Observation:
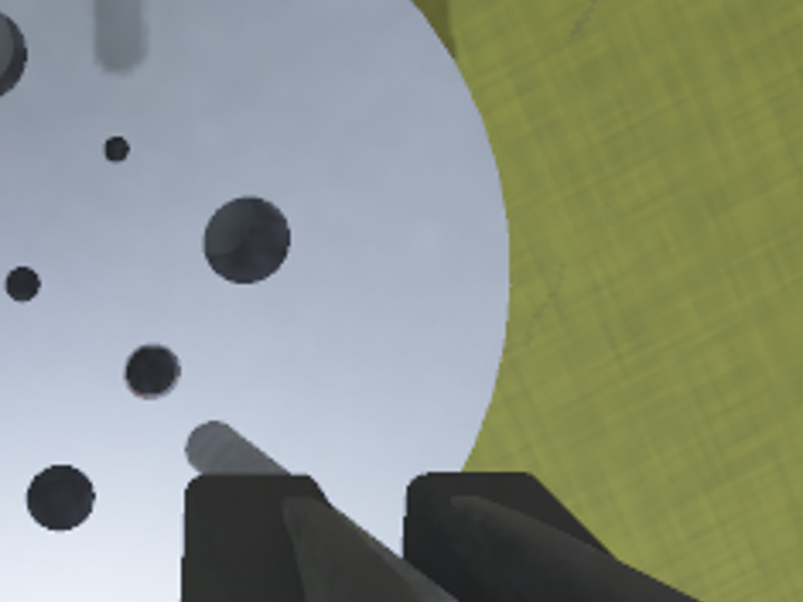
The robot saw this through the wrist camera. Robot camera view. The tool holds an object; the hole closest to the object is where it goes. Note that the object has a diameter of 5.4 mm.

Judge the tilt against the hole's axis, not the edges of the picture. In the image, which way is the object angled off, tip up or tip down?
Tip down
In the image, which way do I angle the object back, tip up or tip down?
Tip up
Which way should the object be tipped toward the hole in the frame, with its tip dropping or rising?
rising
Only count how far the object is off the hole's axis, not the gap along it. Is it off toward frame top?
Yes
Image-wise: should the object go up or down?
Down
